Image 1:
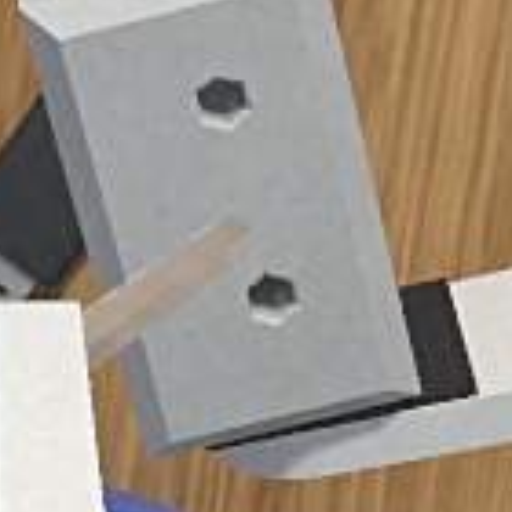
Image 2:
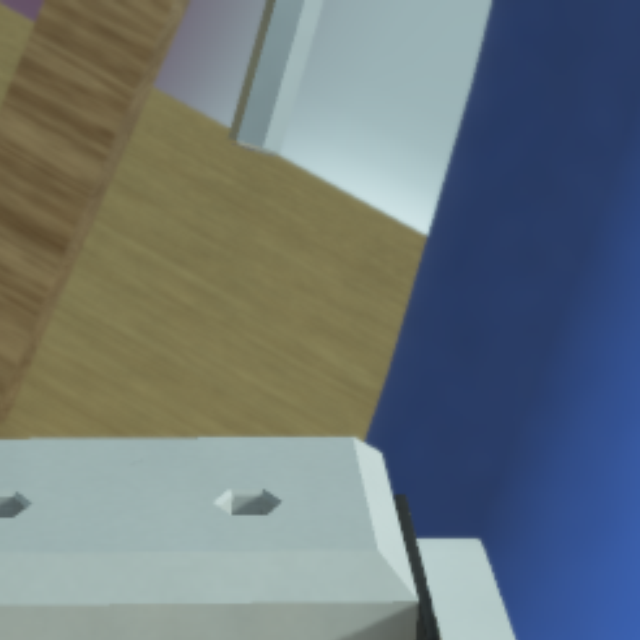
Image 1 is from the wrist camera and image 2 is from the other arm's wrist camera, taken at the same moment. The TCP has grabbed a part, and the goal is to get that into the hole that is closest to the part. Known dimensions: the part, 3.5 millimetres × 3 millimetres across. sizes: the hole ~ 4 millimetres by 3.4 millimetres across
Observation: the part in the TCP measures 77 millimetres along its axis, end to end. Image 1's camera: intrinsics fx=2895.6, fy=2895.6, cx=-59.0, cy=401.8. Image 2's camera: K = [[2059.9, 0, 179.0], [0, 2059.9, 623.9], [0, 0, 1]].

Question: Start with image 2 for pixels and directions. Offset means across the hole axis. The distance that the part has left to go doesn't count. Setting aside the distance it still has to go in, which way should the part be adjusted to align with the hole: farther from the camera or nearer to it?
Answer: Nearer
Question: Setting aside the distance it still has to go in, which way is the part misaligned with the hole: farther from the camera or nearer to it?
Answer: Farther
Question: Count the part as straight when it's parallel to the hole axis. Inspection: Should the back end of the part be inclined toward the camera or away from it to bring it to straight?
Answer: The back end should be inclined 20° toward the camera.
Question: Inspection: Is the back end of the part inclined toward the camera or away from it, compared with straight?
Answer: The back end is inclined 20° away from the camera.
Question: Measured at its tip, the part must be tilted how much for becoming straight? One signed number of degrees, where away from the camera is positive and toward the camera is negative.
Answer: +20°
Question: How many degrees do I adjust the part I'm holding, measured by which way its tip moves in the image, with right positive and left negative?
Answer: 15°
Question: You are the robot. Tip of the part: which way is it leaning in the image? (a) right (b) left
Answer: b
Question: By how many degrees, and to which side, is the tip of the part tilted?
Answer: 15° to the left
